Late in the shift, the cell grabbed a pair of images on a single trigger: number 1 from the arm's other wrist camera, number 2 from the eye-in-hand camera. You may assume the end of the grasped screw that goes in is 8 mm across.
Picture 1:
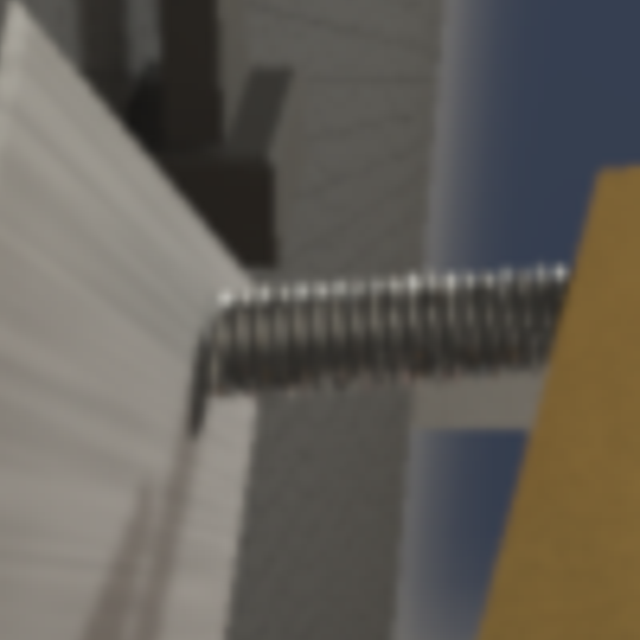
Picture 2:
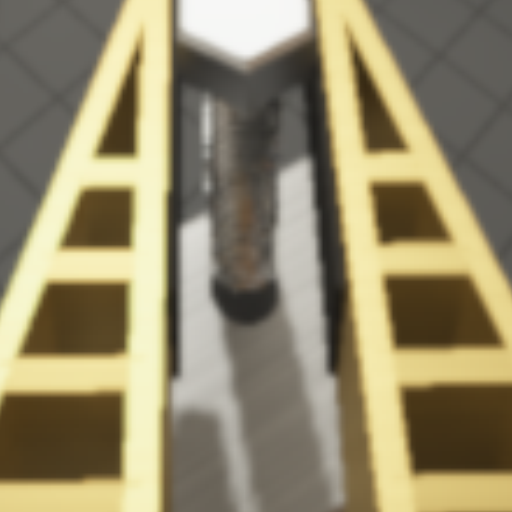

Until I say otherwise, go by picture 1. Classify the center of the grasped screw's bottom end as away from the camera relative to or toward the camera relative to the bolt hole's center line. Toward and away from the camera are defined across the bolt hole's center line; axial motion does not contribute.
away
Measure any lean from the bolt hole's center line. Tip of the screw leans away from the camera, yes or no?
Yes
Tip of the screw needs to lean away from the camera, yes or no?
No
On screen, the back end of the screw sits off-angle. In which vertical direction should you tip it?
Down
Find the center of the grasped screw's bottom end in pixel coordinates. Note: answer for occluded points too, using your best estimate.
[218, 345]
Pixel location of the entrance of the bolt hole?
[201, 379]
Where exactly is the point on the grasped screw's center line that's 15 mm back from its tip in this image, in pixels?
[427, 329]
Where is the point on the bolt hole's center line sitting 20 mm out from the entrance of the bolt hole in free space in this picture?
[485, 388]
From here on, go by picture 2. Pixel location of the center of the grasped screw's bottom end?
[243, 259]
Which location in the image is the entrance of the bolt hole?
[244, 287]
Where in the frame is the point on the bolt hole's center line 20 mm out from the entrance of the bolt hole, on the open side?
[269, 200]
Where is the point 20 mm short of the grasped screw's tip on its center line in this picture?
[243, 165]
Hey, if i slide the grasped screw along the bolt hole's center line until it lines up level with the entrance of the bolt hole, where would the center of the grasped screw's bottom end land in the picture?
[242, 262]
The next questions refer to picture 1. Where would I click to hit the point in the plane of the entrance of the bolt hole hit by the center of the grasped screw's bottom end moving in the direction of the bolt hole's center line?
[210, 344]
